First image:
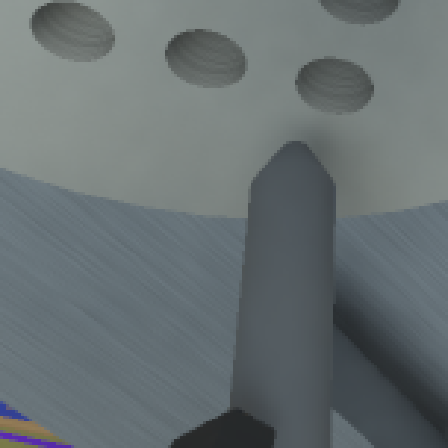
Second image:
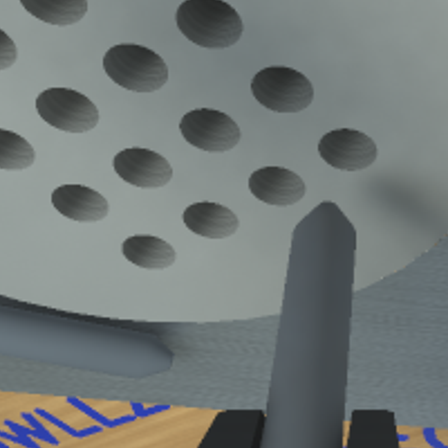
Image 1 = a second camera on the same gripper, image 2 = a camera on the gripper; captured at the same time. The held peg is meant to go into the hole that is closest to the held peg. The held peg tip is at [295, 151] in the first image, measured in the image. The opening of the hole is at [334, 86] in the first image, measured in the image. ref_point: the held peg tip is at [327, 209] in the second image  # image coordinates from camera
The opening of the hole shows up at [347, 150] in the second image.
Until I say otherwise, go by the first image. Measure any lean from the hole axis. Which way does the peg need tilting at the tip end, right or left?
Right
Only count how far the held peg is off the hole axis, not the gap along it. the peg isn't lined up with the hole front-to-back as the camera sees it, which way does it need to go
forward, toward the camera
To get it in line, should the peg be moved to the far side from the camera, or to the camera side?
To the camera side, 1 mm.
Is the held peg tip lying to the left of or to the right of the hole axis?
Left
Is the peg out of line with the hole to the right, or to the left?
left
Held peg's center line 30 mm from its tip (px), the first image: [281, 394]
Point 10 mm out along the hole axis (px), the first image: [320, 148]
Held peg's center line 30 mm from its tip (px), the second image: [309, 379]
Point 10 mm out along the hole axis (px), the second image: [337, 197]
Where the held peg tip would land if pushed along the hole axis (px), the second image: [338, 159]
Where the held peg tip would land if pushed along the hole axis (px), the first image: [311, 87]
